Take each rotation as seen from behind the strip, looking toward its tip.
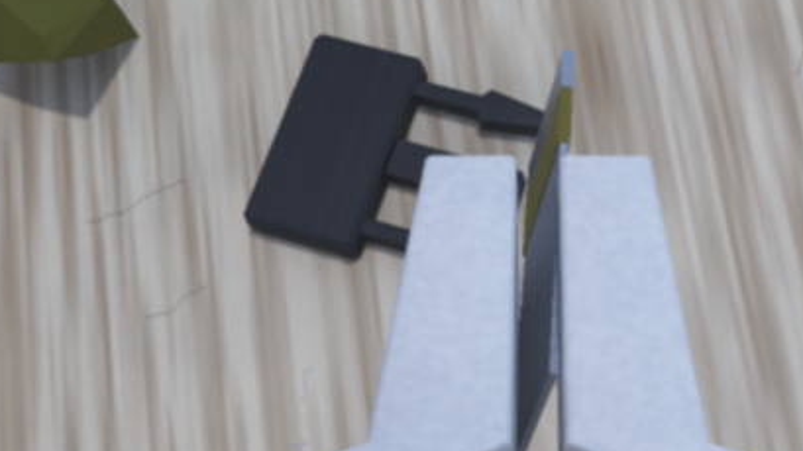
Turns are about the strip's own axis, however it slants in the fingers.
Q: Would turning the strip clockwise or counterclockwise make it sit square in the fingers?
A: Counterclockwise
